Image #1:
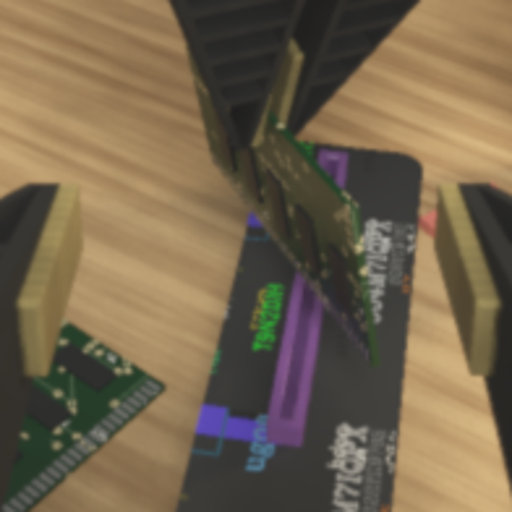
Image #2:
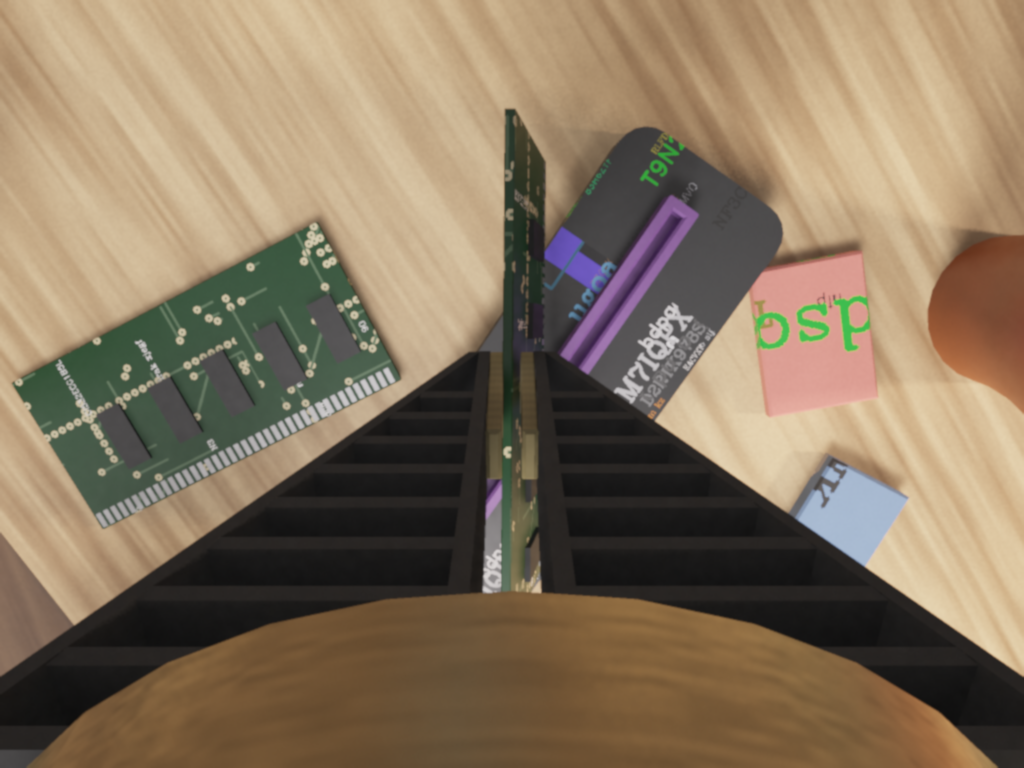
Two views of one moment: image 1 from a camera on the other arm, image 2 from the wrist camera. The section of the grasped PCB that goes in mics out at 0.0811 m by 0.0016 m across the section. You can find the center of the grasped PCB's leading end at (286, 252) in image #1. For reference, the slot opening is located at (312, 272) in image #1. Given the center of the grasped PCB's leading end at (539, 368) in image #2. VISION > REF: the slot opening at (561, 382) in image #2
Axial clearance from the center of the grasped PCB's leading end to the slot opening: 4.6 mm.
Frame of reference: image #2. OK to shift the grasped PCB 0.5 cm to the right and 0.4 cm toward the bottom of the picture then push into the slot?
No. Swing the grasped PCB's tail end 8° to the right and 6° toward the bottom of the picture, pivoting on its leading end. Roll it 34° clockwise, as seen from its tail end. Then make that move, and push it straight in.
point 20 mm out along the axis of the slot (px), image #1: (317, 203)
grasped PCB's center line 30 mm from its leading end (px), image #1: (265, 141)
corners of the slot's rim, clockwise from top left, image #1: (327, 159), (337, 160), (293, 413), (280, 411)
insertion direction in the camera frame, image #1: [-0.02, 0.74, 0.67]
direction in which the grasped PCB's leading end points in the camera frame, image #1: [0.16, 0.76, 0.64]
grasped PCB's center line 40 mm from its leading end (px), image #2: (507, 383)
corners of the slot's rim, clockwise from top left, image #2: (670, 215), (680, 222), (461, 537), (451, 531)
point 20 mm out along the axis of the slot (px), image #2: (567, 402)
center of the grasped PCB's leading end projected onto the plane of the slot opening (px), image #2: (539, 365)
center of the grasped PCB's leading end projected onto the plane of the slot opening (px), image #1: (286, 267)
